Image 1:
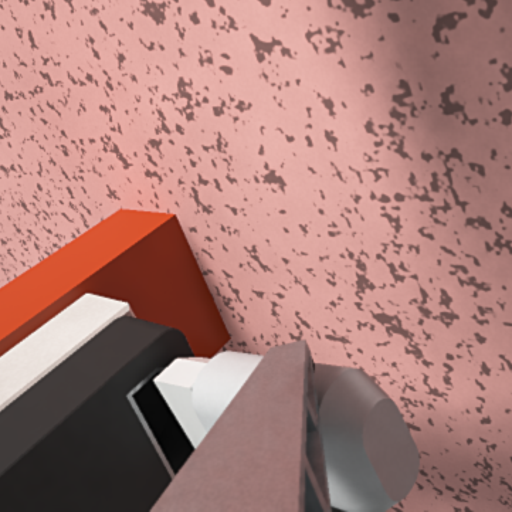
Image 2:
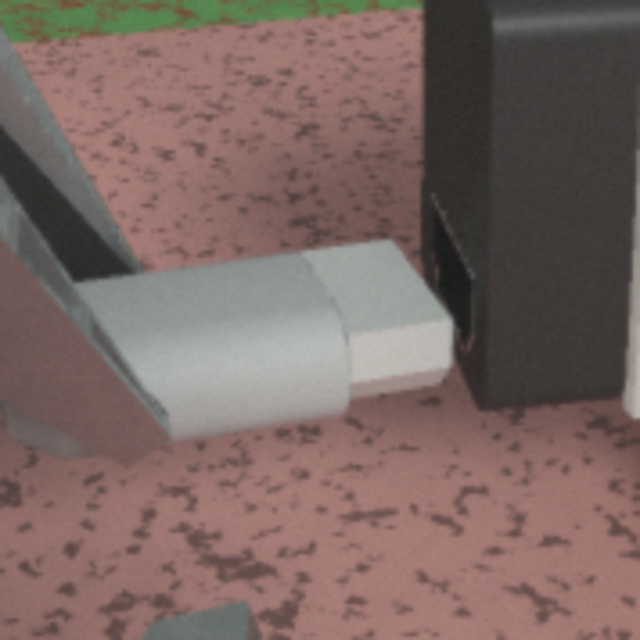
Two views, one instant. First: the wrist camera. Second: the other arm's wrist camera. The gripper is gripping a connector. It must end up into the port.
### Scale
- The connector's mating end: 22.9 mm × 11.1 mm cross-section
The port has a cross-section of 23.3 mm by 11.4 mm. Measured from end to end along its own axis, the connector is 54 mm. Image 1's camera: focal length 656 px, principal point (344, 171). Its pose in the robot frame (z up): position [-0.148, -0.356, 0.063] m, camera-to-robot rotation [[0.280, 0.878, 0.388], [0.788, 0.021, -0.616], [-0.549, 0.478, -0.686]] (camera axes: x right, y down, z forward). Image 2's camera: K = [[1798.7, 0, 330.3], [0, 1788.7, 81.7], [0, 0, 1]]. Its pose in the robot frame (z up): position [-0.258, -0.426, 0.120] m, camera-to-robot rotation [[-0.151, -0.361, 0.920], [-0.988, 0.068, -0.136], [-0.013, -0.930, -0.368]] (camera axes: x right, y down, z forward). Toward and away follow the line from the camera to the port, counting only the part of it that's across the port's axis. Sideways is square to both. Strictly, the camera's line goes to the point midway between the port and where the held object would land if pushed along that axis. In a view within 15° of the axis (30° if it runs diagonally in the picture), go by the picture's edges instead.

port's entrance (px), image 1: (173, 416)
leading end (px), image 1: (197, 403)
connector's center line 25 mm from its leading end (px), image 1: (274, 421)
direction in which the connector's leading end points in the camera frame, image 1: [-0.73, 0.10, 0.67]
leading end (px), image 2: (421, 315)
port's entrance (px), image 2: (452, 280)
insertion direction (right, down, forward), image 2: [0.99, -0.07, 0.14]
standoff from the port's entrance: 4.4 mm
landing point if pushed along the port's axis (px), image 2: (454, 312)
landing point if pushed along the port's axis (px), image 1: (184, 398)
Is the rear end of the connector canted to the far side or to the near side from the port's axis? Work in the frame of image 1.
near side
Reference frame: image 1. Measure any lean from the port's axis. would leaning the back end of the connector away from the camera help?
yes
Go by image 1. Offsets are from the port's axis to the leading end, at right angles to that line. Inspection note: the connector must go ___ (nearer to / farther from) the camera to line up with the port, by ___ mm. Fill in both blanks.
Nearer to, 0.8 mm
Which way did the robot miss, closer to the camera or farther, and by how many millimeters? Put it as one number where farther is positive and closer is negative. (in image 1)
+0.8 mm
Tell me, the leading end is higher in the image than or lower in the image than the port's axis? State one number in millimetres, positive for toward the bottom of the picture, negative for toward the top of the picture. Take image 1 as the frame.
-4.1
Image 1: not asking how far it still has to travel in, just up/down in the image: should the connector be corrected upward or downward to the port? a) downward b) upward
a
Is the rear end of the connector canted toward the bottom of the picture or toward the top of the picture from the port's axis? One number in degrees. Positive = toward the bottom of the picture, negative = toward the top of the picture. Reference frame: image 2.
3
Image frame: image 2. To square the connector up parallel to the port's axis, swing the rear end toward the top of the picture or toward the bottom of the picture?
up
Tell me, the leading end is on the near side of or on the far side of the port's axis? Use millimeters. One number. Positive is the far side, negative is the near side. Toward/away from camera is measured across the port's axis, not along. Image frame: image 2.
0.7
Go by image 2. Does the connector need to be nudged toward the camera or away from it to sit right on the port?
Toward it
